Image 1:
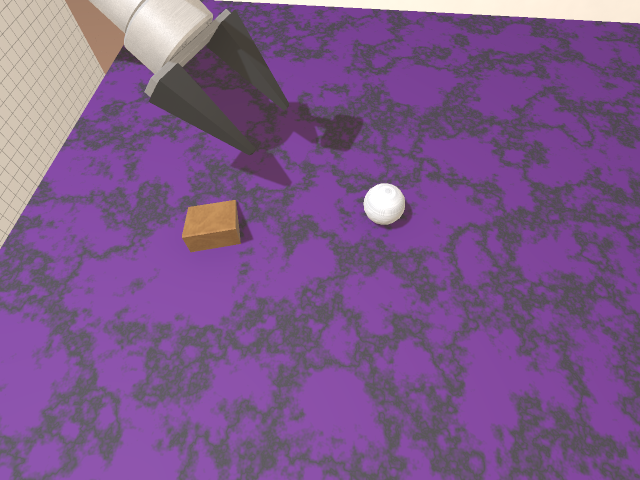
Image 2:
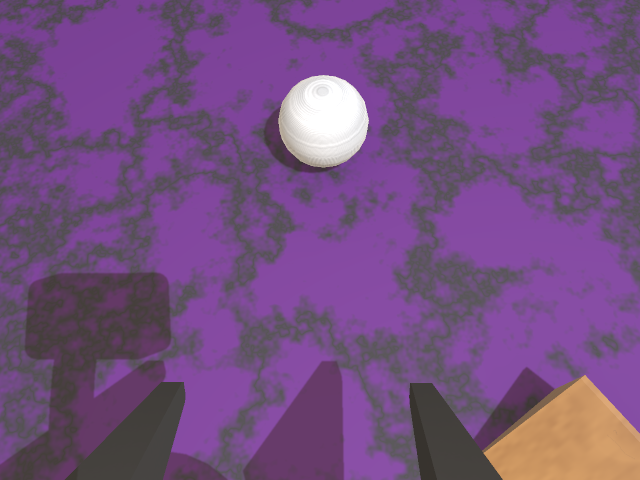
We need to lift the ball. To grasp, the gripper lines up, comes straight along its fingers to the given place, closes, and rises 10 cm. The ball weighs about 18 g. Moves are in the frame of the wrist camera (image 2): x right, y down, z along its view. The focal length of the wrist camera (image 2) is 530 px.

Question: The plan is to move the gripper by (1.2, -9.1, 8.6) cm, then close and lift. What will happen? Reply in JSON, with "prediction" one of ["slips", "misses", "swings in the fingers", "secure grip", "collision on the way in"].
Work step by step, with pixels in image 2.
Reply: Open fingertips: (262, 121) and (402, 119)
Their height above the table: 2.1 cm
Way in: clear.
The fingers overlap it by 1.8 cm from their tips.
Width at the pads: 3.8 cm
Once gripped, the pads press on it about 10° from head-on.
Weight: about 18 g
Center of mass: (323, 122)
The pads can hold that.
Answer: {"prediction": "secure grip"}
